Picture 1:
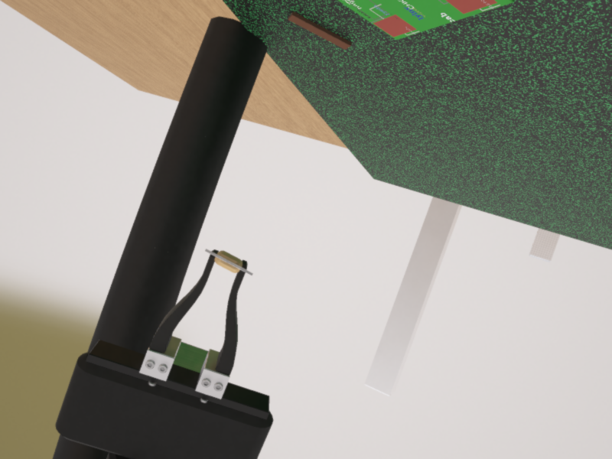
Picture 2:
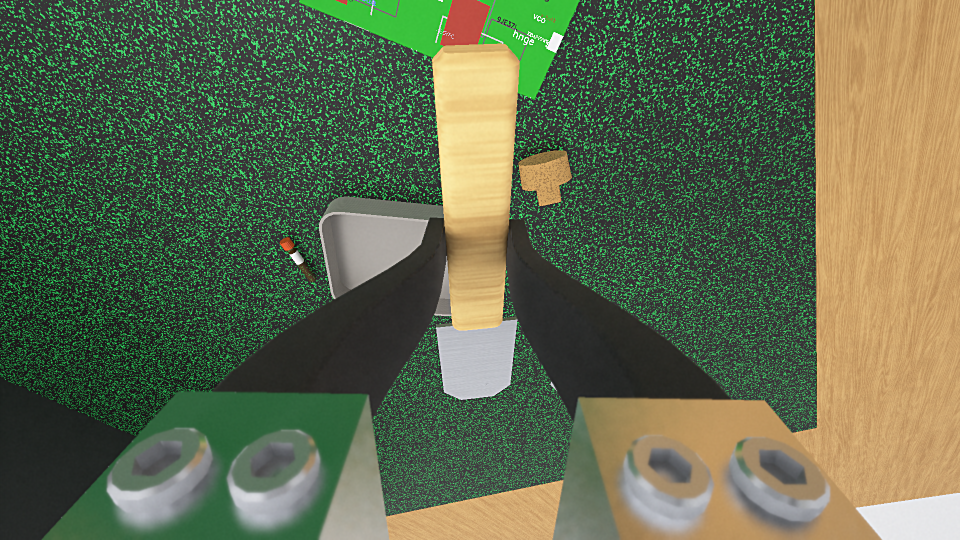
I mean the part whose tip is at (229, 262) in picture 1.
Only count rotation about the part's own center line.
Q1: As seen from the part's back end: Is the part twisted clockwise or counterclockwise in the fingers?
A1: Counterclockwise

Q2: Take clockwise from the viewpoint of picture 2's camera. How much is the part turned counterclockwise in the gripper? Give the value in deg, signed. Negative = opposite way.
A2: +8

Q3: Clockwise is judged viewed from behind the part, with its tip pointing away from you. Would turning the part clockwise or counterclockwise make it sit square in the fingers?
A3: Clockwise

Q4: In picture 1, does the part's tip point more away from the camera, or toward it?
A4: Toward
